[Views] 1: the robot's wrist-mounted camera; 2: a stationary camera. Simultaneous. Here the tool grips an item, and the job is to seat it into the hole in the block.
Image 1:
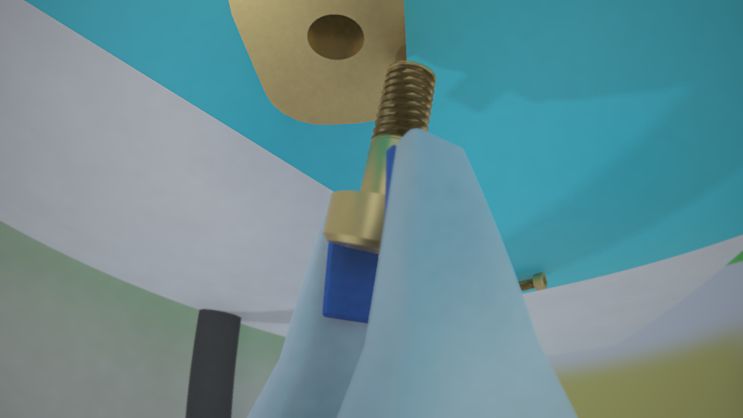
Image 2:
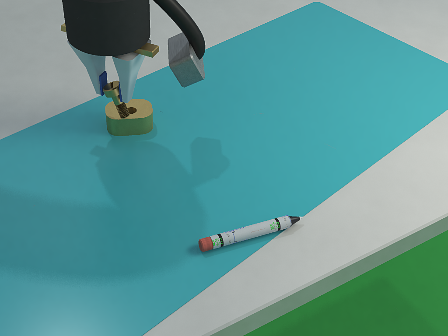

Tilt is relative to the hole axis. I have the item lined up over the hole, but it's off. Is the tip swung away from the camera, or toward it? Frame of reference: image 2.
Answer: Toward the camera.
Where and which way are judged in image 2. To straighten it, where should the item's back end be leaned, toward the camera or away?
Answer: It should be leaned toward the camera.
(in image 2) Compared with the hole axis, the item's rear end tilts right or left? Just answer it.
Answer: left
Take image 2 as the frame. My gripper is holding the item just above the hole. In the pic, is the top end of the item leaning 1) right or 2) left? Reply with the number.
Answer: 2
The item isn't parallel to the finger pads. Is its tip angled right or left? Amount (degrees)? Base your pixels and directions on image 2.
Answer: right, 21°
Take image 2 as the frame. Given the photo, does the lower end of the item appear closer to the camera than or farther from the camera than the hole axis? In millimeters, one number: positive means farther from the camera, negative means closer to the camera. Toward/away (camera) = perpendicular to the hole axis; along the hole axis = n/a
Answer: -14.5
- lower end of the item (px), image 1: (411, 73)
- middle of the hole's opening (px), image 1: (335, 38)
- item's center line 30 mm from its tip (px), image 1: (381, 225)
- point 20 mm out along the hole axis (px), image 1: (321, 110)
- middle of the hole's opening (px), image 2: (131, 110)
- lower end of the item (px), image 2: (125, 116)
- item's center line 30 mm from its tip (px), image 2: (113, 89)
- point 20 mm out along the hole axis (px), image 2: (130, 93)
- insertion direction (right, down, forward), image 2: [-0.06, 0.74, 0.67]
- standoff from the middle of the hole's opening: 4.4 mm
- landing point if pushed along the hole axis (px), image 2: (125, 119)
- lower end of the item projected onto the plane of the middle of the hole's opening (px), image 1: (410, 60)
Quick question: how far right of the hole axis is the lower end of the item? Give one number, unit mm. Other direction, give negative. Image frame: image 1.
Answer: +15.1
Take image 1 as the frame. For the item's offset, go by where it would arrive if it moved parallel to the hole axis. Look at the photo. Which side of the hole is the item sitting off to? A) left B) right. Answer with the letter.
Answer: B
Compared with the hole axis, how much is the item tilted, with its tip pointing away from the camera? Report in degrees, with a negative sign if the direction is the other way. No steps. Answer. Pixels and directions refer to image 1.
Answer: -19
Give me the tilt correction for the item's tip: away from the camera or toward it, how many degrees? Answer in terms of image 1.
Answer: Away from the camera, 19°
